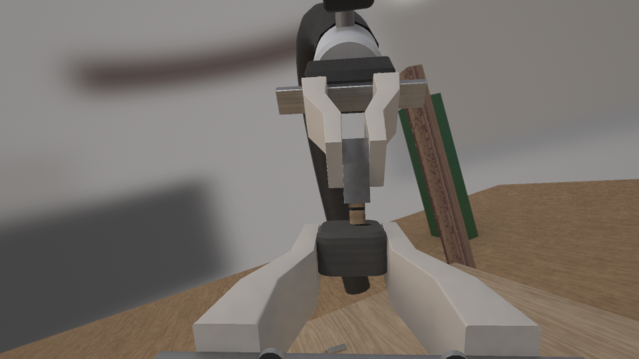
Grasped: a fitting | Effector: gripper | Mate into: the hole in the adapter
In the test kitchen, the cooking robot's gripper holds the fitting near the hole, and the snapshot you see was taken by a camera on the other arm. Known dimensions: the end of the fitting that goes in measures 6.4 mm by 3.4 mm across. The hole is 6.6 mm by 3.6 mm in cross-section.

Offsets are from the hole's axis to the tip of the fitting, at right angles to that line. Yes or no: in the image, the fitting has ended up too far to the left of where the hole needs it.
Yes
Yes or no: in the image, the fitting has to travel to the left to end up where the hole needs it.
No
